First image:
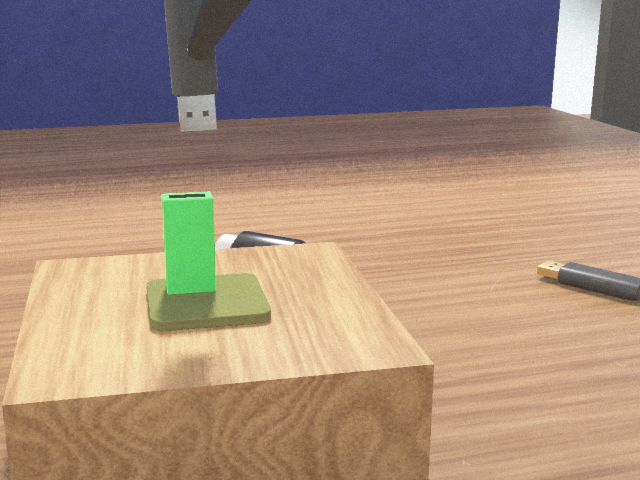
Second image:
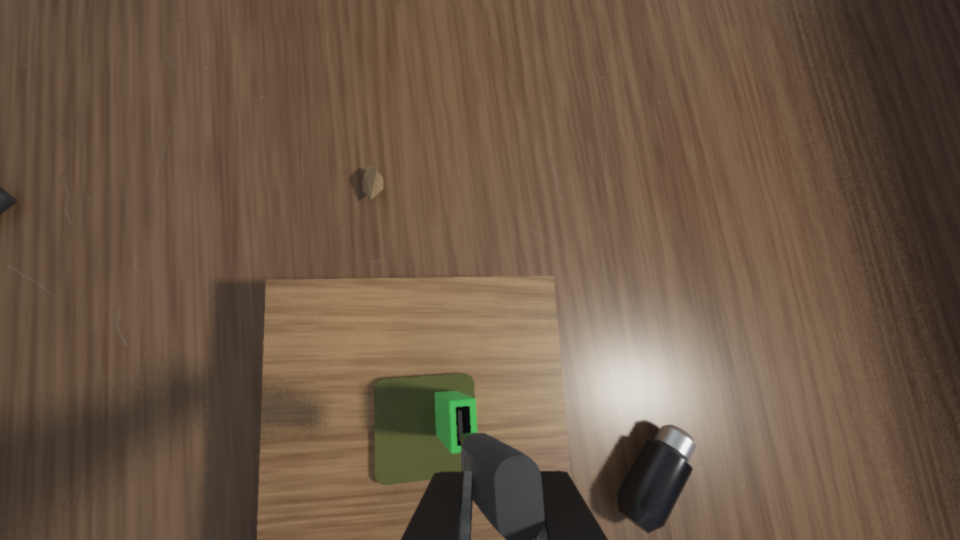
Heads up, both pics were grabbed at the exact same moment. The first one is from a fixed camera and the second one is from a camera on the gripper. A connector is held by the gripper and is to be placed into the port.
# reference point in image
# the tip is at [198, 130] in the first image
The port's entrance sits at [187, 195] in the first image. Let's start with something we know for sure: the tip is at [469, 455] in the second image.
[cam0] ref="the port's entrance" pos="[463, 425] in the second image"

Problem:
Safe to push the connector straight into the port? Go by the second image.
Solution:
No. Tilt the connector's tail end 3° down in the image, pivoting on its tip. Move the connector 3.0 mm right and 4.5 mm up in the image. Then push it straight in.
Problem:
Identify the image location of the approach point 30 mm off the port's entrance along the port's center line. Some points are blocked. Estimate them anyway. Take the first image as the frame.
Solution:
[183, 108]
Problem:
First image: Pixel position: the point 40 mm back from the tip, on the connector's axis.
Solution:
[188, 5]
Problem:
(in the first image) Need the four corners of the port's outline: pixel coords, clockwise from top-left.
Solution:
[168, 195], [204, 193], [206, 196], [169, 198]
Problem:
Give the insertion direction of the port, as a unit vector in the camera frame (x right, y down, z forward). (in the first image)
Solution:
[-0.01, 0.95, 0.30]
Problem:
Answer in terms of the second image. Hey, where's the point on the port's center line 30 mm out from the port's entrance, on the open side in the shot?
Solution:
[486, 442]
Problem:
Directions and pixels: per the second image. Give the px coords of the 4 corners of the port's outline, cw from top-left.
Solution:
[455, 406], [469, 405], [471, 444], [457, 446]
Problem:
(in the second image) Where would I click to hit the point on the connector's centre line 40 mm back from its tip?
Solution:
[511, 491]
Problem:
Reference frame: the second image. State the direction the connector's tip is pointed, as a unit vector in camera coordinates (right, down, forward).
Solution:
[-0.22, 0.23, 0.95]
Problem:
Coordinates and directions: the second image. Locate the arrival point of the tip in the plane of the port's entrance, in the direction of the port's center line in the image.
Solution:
[454, 440]
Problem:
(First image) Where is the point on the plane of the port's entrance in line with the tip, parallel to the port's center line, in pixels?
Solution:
[200, 197]
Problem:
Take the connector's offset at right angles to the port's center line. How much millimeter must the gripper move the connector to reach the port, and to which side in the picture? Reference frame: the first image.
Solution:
4.5 mm to the left
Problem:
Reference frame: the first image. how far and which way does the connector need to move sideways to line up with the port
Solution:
4.5 mm left
